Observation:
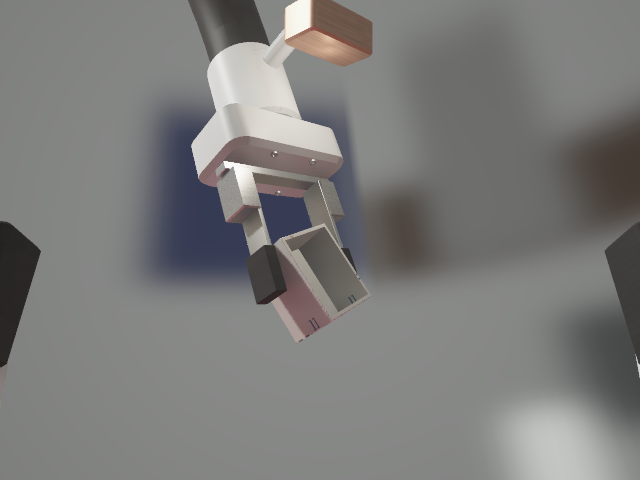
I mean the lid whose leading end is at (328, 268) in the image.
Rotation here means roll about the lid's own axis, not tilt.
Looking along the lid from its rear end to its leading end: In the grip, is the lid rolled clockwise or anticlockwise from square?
Clockwise
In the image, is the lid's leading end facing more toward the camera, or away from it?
Toward
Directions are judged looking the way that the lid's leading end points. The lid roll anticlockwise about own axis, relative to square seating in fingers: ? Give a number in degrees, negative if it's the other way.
-18
